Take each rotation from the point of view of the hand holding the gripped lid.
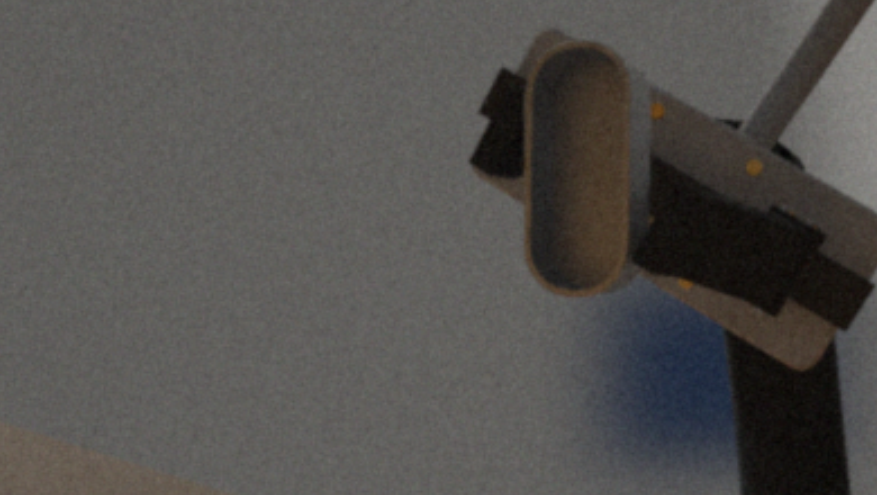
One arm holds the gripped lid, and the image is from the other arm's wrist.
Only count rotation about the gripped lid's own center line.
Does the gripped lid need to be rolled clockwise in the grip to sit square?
No
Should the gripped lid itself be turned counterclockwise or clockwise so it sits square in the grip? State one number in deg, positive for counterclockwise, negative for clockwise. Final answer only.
29
